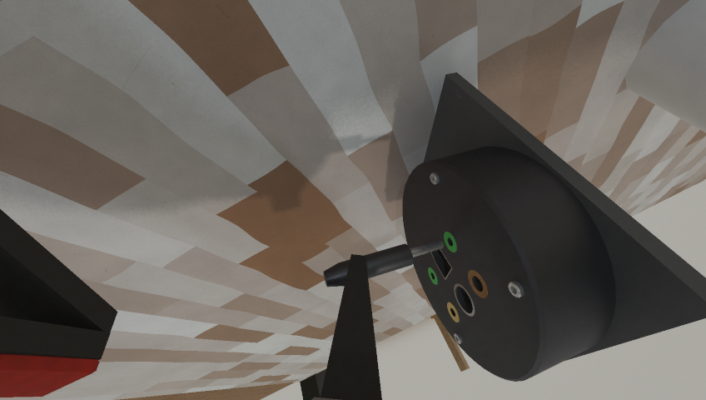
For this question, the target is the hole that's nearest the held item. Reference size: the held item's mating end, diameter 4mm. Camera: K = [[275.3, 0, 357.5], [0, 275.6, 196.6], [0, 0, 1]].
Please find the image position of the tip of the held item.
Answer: x=441, y=244

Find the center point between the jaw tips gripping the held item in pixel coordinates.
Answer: x=356, y=264

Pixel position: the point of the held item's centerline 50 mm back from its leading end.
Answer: x=339, y=274

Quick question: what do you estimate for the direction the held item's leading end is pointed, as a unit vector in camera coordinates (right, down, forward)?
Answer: [0.94, -0.21, 0.28]

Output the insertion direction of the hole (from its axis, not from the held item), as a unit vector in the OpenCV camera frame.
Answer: [0.94, -0.26, 0.22]

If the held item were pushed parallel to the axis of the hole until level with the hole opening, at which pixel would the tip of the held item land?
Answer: x=447, y=242

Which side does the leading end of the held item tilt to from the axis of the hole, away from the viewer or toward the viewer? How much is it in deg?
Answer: away, 4.2 deg

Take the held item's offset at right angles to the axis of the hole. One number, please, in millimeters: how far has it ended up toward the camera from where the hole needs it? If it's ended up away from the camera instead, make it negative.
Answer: -2 mm

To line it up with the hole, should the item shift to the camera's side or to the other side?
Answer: the camera's side

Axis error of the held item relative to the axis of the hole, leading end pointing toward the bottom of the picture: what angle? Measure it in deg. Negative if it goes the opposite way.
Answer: 1.8
